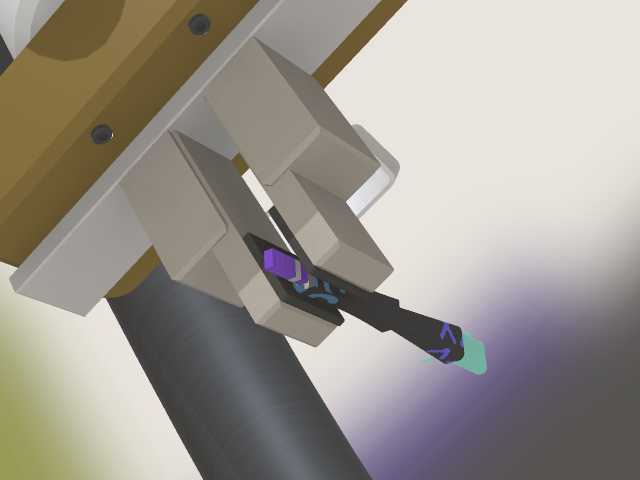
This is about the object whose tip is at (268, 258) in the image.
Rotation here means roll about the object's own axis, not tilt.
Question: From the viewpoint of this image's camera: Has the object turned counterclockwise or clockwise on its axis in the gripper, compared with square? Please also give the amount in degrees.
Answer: Clockwise, 28°
